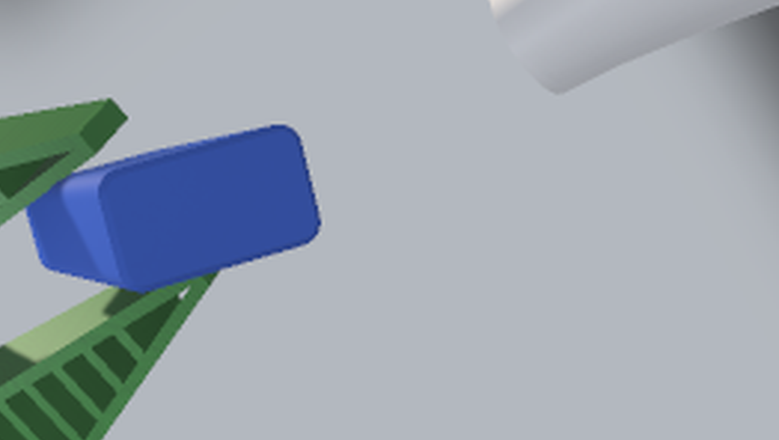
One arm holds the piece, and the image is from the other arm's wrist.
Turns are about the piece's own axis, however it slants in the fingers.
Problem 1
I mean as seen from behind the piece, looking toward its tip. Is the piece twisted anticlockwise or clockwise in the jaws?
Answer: anticlockwise
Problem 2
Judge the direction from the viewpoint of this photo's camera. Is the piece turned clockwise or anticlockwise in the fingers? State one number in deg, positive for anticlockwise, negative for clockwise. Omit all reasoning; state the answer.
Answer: -26
